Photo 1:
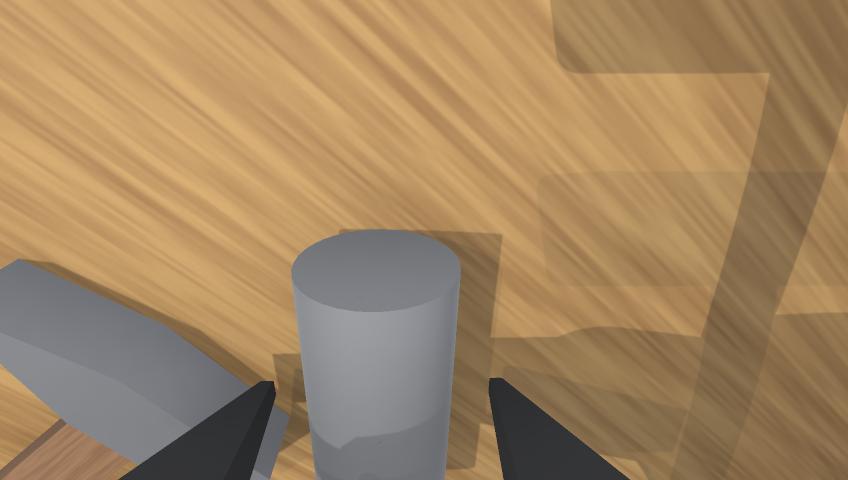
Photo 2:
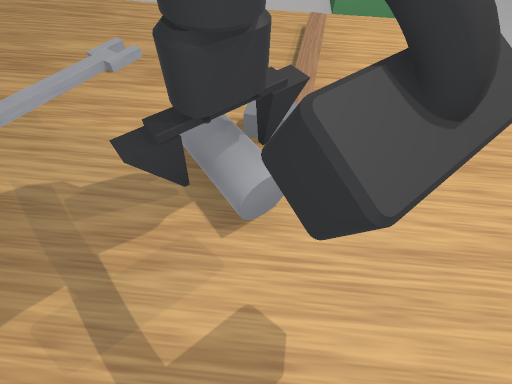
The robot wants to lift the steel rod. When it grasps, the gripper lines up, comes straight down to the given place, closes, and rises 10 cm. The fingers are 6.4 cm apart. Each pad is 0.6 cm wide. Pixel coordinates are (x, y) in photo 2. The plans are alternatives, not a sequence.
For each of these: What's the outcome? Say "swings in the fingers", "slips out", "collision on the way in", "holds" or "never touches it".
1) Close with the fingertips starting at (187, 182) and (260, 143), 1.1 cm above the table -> holds
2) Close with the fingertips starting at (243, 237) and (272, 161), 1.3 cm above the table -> slips out
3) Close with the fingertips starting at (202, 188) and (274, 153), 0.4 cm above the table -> holds
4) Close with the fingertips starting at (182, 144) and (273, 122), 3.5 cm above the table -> slips out
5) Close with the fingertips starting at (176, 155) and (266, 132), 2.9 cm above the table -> slips out
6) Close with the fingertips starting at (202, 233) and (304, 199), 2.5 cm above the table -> never touches it
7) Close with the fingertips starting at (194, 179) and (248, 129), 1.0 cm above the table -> collision on the way in
